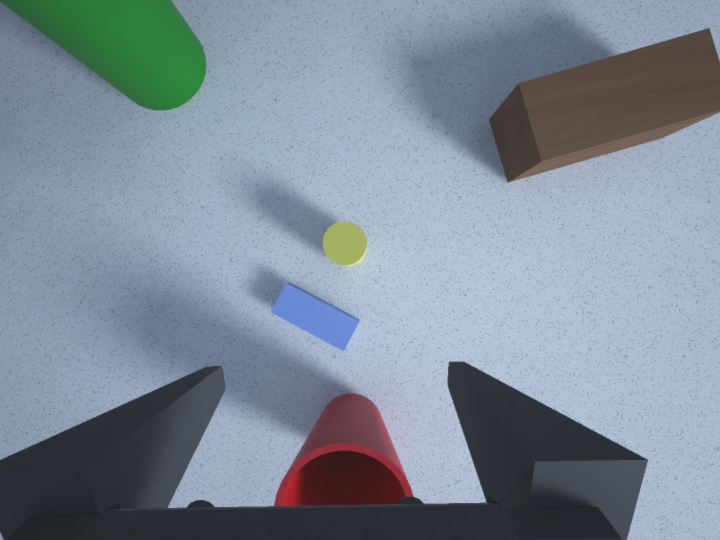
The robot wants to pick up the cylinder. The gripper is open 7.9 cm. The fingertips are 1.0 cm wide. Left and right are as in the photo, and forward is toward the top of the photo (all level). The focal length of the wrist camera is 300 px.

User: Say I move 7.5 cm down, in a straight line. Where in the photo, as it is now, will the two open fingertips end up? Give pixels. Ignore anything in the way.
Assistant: [281, 334] and [412, 331]

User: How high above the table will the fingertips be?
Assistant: 4.8 cm

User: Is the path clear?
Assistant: Yes.

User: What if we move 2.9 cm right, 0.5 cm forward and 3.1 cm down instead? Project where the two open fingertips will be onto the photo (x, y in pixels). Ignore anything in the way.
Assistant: [318, 343] and [490, 339]

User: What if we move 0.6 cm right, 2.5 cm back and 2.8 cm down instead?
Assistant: [265, 412] and [442, 409]

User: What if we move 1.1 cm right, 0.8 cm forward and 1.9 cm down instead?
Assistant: [271, 342] and [462, 338]

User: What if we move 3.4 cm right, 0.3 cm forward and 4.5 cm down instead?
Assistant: [332, 340] and [489, 337]

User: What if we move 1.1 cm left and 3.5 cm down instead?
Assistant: [234, 351] and [403, 348]

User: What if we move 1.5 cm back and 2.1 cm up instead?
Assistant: [189, 457] and [469, 452]

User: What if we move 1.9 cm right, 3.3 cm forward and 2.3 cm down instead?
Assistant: [294, 282] and [477, 279]

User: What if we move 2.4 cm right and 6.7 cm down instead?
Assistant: [318, 336] and [455, 334]
